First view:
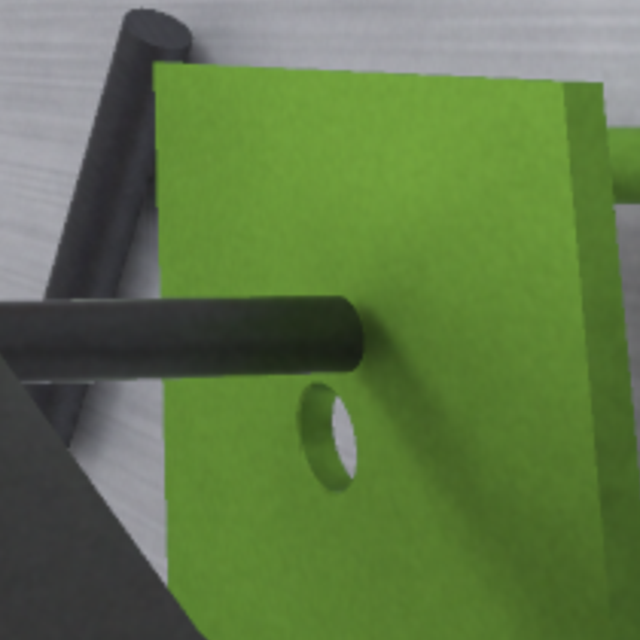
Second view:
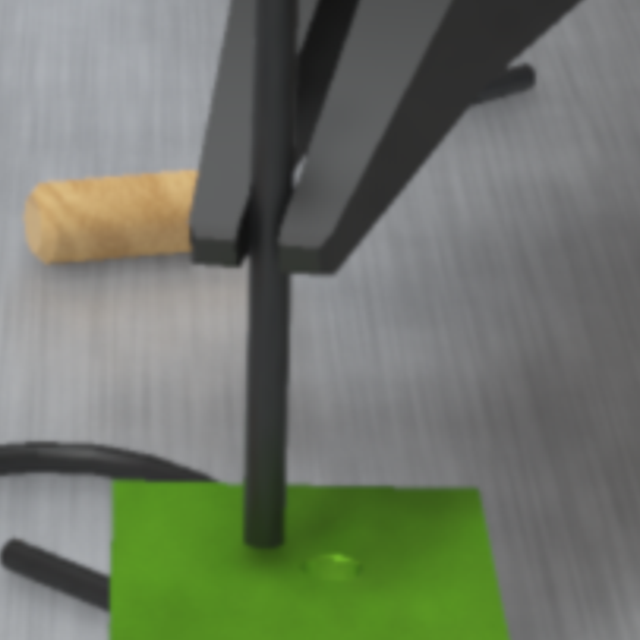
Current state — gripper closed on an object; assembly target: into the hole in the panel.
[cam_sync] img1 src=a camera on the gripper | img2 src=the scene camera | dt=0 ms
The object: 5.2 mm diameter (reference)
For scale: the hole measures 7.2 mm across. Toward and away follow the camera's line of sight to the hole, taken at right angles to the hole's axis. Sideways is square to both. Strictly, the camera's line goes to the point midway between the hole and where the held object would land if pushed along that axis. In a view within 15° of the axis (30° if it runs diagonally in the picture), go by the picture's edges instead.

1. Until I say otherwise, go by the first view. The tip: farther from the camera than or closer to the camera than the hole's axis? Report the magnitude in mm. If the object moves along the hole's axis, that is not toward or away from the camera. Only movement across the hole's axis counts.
closer, 6.5 mm
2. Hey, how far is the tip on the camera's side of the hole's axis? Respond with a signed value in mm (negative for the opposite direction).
6.5
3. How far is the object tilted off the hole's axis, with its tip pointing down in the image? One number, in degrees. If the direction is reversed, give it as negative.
1
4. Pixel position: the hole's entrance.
[325, 438]
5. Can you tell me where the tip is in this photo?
[342, 333]
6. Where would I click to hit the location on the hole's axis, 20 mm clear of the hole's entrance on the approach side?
[85, 454]
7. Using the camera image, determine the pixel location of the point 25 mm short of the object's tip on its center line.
[32, 341]
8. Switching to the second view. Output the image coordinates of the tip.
[263, 540]
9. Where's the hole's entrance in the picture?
[331, 568]
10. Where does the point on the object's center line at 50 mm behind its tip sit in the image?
[273, 141]
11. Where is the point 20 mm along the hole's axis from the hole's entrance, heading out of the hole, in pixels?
[339, 411]
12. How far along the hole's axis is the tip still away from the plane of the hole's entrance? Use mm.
1.4 mm
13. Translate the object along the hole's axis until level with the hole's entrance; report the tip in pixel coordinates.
[263, 551]
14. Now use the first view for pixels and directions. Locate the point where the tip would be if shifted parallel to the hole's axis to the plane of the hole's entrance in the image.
[358, 332]
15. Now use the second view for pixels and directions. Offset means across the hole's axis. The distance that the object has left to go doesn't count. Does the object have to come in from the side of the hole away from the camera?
Yes
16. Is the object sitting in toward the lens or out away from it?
out
